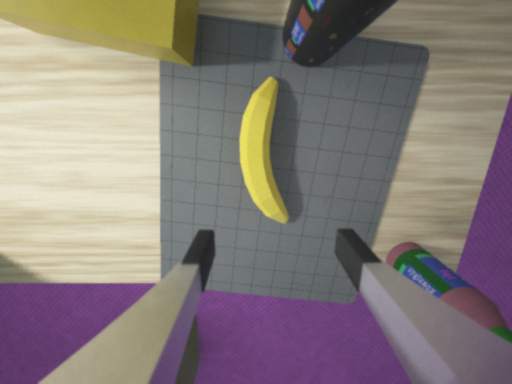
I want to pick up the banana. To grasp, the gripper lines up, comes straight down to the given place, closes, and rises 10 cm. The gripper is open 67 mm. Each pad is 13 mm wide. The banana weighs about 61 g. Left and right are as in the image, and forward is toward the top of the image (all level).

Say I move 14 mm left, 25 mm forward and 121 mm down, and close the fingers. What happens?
It's held firmly, and lifts cleanly.

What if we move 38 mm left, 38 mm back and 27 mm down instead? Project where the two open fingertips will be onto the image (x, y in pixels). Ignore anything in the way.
(171, 270) and (264, 269)

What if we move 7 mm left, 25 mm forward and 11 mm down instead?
(203, 193) and (321, 192)
